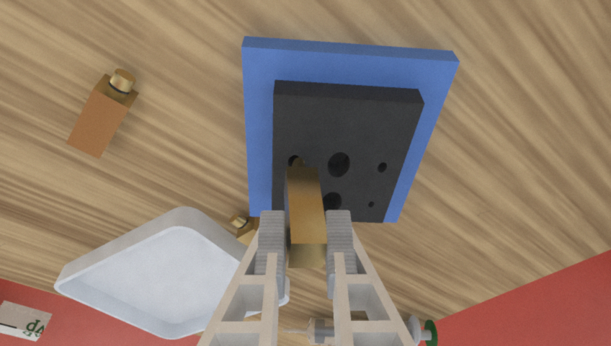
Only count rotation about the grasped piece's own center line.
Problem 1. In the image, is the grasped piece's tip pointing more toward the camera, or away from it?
Away
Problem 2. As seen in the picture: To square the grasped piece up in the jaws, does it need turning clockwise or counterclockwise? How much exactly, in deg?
7° counterclockwise
